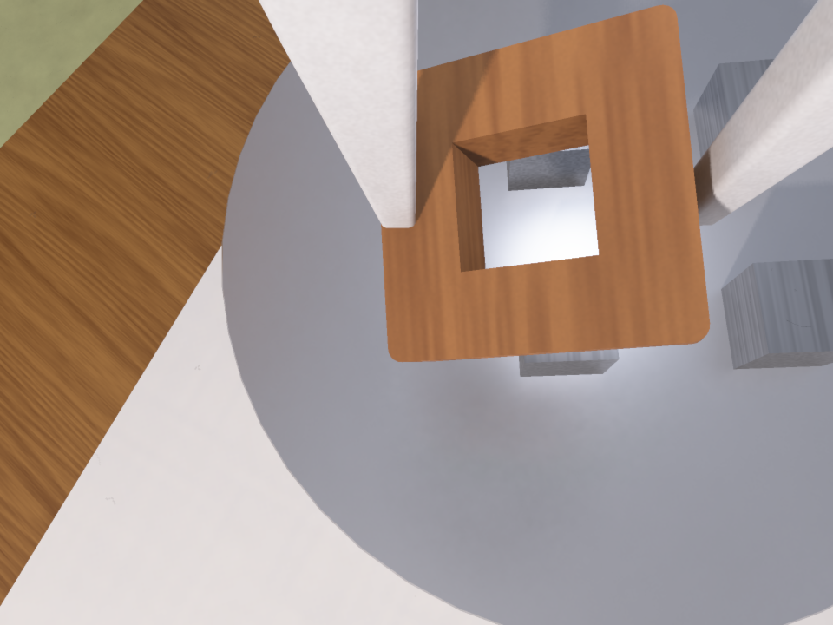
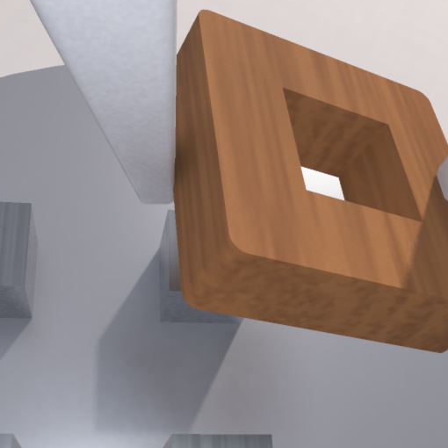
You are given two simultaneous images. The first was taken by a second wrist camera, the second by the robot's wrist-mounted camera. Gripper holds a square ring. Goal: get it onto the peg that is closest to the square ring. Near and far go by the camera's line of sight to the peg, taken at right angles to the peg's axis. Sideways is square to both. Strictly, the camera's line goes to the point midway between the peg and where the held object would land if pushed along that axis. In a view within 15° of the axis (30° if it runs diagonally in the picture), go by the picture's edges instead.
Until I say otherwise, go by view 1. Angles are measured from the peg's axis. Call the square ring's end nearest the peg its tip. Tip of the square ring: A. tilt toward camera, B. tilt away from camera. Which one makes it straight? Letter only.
A
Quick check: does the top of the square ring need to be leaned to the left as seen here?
No.
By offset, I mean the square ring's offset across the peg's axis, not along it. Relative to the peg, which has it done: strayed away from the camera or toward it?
away
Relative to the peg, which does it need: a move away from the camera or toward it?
toward
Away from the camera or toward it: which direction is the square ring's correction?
Toward the camera.
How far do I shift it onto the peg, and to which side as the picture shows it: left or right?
12.8 mm to the right
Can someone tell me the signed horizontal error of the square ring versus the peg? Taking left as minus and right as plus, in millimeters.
-12.8 mm
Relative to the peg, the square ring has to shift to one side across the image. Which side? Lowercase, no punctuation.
right
